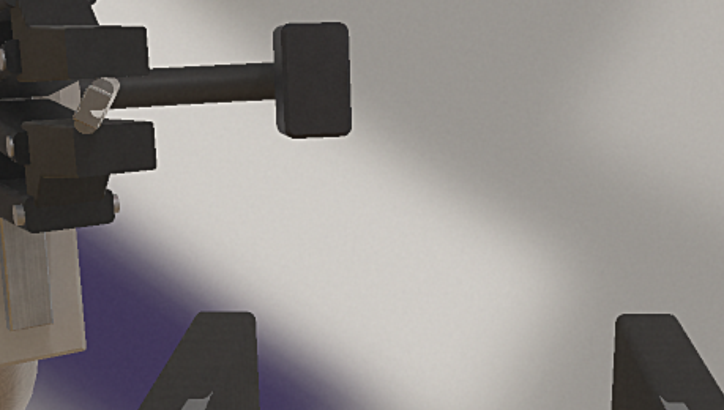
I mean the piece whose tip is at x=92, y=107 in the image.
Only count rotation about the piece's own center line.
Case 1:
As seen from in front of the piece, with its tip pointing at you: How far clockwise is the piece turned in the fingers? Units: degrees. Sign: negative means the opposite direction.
29

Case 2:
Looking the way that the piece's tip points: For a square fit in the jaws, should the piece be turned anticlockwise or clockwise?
clockwise
